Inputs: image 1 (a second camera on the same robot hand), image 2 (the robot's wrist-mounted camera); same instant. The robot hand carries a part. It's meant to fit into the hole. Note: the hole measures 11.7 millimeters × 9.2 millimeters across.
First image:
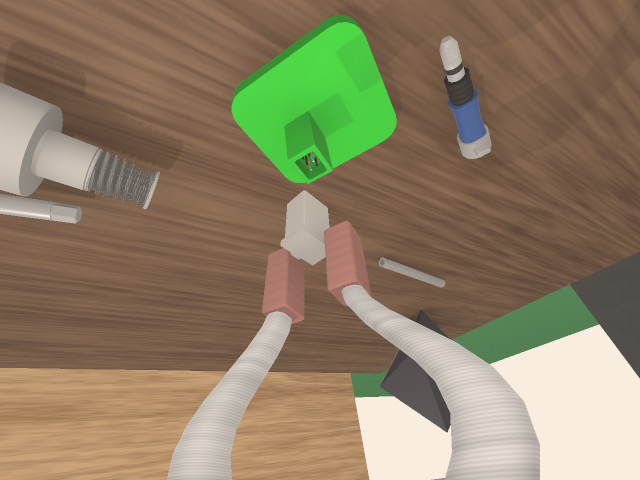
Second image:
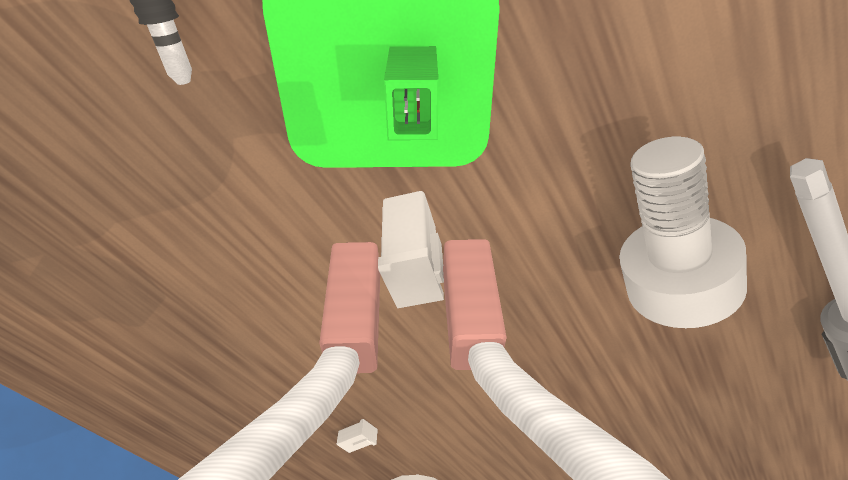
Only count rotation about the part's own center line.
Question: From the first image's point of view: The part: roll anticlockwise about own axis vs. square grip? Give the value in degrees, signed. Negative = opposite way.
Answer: 14.2
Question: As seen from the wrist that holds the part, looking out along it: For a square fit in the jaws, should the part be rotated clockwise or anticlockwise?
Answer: Clockwise
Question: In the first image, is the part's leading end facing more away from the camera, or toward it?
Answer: Away
